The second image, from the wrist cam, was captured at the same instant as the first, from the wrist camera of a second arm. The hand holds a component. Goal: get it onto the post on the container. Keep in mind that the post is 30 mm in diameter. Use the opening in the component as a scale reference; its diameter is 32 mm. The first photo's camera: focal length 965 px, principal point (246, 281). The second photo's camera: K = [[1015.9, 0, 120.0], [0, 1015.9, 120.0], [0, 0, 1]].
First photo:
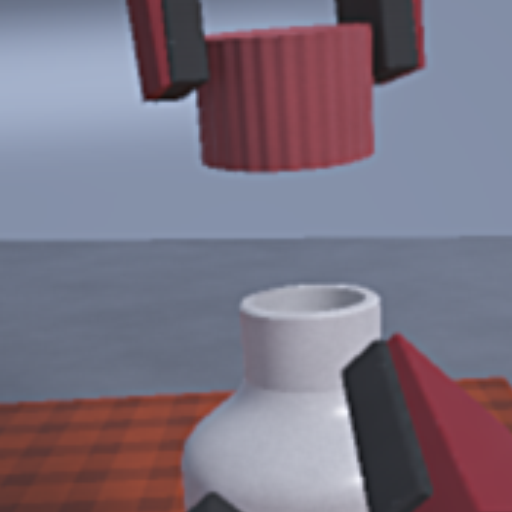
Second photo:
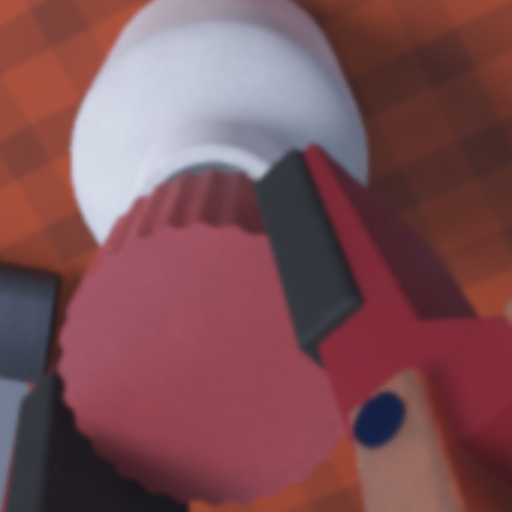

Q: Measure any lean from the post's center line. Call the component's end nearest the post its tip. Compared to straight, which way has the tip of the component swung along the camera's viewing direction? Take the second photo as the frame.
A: Away from the camera
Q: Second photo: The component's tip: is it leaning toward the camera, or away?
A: away
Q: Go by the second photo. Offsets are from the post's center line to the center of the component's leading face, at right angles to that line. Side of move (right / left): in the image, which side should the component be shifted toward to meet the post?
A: Left
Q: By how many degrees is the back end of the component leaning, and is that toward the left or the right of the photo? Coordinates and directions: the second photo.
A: 3°, toward the left.
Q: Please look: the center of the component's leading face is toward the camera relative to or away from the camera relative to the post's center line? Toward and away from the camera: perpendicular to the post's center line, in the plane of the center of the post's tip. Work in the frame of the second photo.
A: Toward
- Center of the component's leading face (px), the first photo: (287, 156)
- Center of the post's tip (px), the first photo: (308, 299)
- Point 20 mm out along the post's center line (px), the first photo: (303, 207)
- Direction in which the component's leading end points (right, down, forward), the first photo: [0.07, 0.95, 0.29]
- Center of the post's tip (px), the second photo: (213, 229)
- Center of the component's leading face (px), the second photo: (219, 291)
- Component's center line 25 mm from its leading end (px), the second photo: (207, 367)
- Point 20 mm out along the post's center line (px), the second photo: (210, 278)
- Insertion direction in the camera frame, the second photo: [0.11, -0.27, 0.96]
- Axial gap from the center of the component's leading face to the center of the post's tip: 31.1 mm
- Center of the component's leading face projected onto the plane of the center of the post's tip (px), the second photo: (222, 212)
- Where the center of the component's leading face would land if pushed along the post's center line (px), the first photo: (296, 301)
